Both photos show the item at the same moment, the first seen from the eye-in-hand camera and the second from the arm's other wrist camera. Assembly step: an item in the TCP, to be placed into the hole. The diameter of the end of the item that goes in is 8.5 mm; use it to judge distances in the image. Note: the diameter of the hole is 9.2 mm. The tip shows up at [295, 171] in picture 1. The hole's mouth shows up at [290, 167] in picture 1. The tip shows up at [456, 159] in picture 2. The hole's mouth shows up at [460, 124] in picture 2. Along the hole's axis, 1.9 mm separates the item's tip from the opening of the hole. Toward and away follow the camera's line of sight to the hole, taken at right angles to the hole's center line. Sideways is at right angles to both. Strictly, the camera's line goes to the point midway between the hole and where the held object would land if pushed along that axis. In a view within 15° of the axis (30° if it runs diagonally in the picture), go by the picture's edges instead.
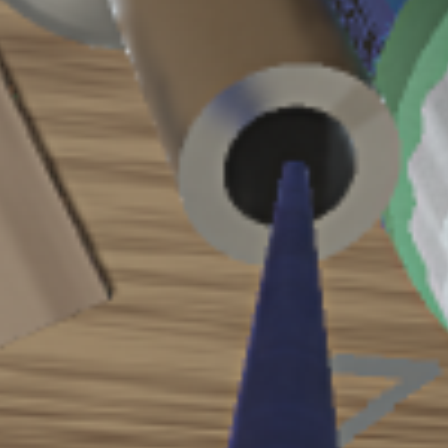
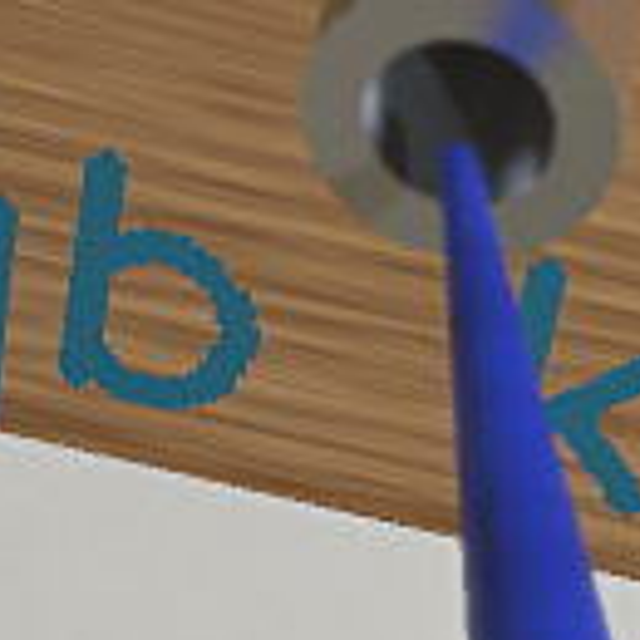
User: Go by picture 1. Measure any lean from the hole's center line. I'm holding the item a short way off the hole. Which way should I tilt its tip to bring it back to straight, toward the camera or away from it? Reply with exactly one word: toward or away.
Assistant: toward
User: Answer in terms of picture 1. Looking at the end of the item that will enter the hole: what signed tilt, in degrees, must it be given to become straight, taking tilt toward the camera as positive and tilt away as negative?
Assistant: 6°
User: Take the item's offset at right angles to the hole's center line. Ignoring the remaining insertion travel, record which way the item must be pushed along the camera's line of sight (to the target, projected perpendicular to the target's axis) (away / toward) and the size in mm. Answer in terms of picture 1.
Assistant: Away, 1 mm
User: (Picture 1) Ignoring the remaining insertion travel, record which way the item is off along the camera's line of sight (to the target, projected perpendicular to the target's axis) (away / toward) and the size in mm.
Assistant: Toward, 1 mm
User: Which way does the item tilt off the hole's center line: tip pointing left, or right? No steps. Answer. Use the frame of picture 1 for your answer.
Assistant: right
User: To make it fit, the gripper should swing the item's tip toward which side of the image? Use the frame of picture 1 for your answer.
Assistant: Left
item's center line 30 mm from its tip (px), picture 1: [285, 401]
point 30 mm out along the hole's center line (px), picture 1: [394, 400]
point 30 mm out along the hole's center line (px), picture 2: [374, 526]
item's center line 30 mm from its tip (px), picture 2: [528, 582]
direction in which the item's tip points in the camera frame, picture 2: [-0.16, -0.76, 0.63]
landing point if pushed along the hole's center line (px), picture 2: [461, 136]
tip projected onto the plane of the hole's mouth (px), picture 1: [289, 158]
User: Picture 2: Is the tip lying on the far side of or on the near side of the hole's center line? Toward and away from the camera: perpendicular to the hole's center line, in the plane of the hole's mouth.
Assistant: far side
